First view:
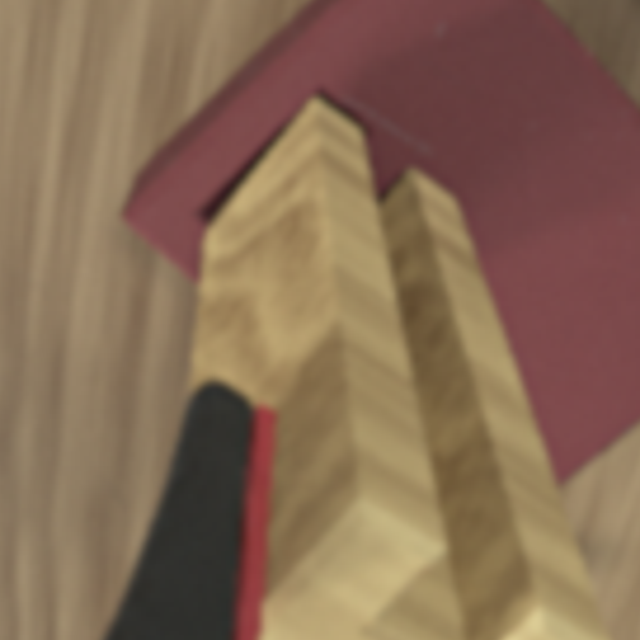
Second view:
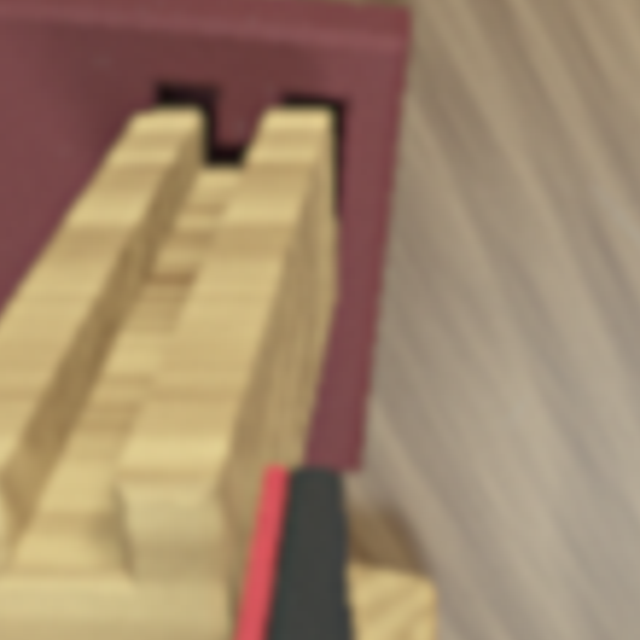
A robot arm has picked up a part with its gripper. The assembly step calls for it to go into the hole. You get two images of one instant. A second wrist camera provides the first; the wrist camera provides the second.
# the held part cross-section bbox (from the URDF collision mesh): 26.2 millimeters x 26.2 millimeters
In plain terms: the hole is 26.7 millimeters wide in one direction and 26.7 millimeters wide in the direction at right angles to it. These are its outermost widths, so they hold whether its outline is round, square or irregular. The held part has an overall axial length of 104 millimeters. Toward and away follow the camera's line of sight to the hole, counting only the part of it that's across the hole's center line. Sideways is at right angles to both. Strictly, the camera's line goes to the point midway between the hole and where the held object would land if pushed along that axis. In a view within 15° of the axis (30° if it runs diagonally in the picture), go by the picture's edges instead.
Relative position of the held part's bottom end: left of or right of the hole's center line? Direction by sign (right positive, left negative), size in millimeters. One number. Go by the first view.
1.0
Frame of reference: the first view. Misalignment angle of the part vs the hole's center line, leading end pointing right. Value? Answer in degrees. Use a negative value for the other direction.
-2
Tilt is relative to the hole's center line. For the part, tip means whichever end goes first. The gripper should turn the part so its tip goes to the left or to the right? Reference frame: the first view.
So the tip goes to the right.
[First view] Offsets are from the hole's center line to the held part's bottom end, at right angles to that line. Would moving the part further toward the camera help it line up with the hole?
No
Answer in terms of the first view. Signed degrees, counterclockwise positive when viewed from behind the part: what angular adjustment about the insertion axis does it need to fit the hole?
-7
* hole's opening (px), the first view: (323, 212)
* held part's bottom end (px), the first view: (330, 213)
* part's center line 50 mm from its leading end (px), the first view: (349, 372)
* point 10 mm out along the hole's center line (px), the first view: (323, 237)
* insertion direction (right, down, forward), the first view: [-0.07, -0.54, 0.84]
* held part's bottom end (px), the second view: (239, 200)
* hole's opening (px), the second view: (242, 183)
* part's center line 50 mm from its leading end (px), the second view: (178, 350)
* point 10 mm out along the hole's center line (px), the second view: (234, 205)
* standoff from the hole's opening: 3.2 mm
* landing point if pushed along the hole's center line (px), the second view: (242, 193)
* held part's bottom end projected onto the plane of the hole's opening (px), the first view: (329, 205)
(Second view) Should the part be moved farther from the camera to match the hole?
No
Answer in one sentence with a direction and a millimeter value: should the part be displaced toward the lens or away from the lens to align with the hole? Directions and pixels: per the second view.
It should be displaced 1.4 mm toward the lens.
